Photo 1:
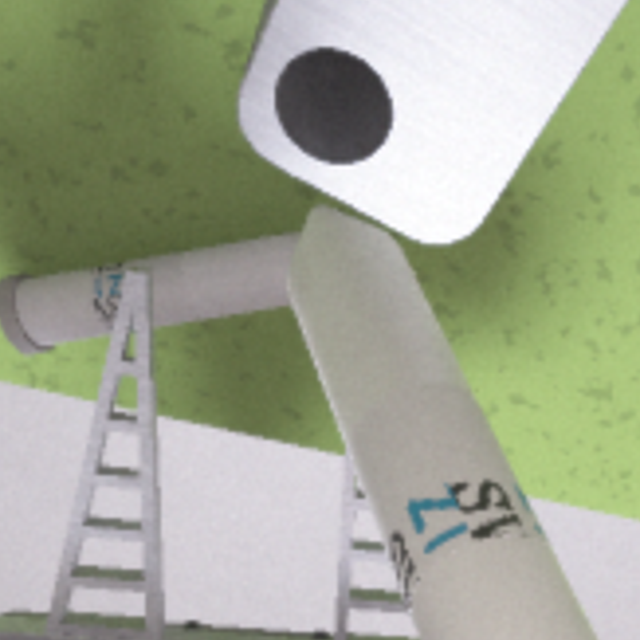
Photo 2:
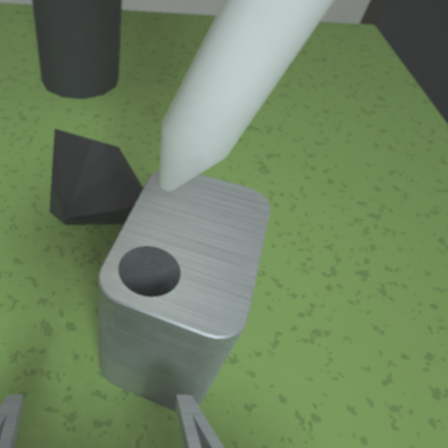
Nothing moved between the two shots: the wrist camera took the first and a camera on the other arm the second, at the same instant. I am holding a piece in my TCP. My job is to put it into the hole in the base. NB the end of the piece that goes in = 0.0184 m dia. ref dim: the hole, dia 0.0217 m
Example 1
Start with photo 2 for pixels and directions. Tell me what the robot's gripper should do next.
Swing the piece's rear end 18 deg to the left and 7 deg toward the viewer, pivoting on its tip. Move the piece 2.1 mm toward the viewer. Then push it straight in.
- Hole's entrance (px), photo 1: [334, 109]
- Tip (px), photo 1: [321, 219]
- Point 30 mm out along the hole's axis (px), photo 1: [317, 201]
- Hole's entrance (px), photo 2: [149, 270]
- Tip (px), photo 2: [166, 185]
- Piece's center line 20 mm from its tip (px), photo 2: [202, 125]
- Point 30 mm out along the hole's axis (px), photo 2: [158, 209]
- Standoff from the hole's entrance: 37.7 mm
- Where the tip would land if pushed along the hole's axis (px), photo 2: [152, 265]
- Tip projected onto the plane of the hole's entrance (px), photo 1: [342, 100]
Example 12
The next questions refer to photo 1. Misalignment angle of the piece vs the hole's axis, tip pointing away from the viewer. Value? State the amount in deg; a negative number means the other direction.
6
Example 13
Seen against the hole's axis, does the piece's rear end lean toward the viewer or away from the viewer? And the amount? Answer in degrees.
6 deg toward
